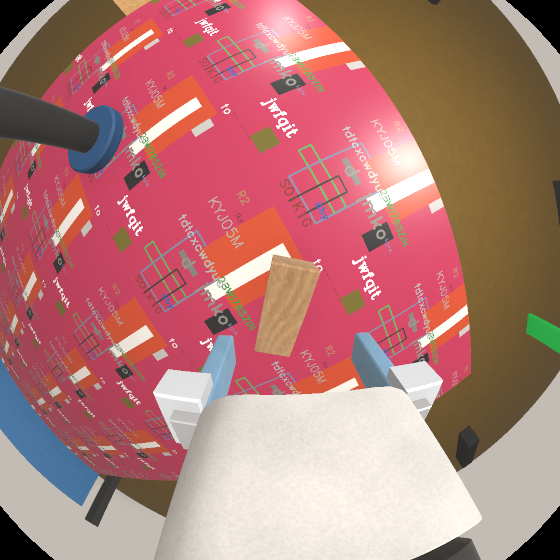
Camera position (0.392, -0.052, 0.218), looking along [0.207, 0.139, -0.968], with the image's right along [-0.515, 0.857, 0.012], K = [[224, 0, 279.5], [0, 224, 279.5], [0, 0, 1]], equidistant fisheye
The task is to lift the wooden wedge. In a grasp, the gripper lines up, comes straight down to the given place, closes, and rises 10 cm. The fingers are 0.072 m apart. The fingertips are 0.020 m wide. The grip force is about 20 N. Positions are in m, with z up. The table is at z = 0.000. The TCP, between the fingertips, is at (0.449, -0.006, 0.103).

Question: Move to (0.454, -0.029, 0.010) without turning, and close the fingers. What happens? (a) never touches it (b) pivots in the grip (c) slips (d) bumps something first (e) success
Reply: d

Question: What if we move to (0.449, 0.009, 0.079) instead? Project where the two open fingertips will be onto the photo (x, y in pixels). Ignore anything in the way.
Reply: (259, 341) and (357, 337)

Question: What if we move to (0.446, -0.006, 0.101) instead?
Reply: (238, 343) and (354, 340)

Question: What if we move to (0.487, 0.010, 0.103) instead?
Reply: (233, 396) and (336, 394)

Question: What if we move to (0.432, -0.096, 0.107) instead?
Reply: (120, 253) and (234, 247)
